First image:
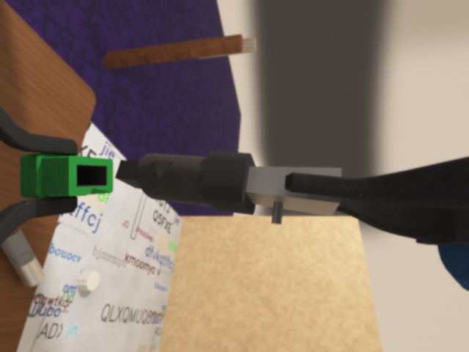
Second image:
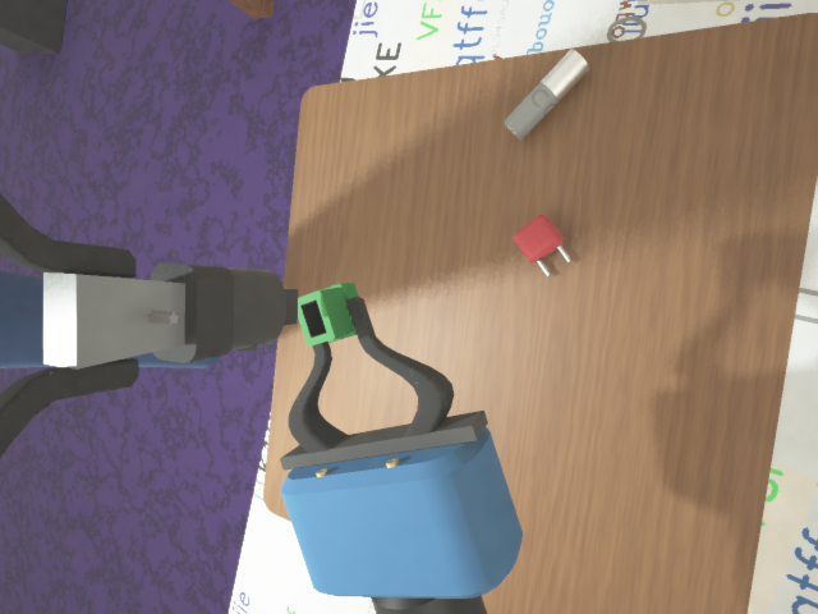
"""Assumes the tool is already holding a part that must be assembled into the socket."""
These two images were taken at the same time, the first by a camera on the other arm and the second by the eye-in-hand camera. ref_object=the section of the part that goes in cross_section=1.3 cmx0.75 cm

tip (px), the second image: (289, 305)

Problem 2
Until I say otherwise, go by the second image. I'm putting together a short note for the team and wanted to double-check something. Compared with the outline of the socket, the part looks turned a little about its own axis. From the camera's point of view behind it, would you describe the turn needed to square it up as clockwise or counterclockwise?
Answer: Counterclockwise

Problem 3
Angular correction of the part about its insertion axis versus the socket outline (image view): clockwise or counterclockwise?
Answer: counterclockwise

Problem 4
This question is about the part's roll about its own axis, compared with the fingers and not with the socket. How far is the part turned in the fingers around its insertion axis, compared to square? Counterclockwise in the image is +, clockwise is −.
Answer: -5°

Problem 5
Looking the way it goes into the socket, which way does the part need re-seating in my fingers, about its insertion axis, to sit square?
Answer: Counterclockwise
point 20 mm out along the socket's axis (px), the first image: (134, 175)
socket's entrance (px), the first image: (92, 175)
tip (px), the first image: (127, 174)
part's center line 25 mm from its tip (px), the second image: (242, 308)
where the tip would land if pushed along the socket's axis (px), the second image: (306, 302)
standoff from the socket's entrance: 10 mm

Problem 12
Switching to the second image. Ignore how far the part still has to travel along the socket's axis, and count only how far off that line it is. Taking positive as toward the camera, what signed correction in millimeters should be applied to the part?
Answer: +1 mm

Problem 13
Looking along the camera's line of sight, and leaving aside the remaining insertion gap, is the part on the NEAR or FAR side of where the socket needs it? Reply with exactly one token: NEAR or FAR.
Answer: FAR
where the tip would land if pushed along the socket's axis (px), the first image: (107, 174)
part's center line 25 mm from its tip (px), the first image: (183, 180)

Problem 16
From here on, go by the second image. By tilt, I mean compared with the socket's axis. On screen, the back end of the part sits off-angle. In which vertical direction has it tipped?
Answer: Up

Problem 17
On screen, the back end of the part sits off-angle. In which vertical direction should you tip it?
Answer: Down
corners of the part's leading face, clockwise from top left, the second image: (282, 288), (298, 289), (297, 322), (281, 321)
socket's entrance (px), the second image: (313, 319)

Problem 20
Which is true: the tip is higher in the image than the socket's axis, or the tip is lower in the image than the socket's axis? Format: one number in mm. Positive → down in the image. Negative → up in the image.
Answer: -7

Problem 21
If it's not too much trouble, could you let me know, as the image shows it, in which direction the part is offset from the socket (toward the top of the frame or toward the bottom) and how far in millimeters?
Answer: Toward the top of the frame, 7 mm

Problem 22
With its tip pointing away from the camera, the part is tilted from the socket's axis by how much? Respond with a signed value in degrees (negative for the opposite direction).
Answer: +4
